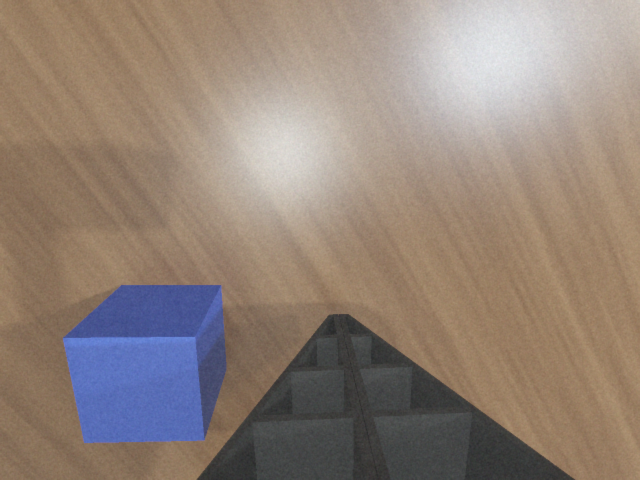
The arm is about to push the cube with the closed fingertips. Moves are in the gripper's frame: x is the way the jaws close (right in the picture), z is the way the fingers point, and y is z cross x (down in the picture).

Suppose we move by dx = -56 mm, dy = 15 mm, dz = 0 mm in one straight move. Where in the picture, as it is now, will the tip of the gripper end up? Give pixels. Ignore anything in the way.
[184, 372]

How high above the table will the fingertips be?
15 mm

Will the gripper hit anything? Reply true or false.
true

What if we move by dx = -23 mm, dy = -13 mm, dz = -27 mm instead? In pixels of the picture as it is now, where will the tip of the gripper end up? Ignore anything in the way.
[262, 340]

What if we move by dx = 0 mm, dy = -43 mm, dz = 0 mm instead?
[337, 211]
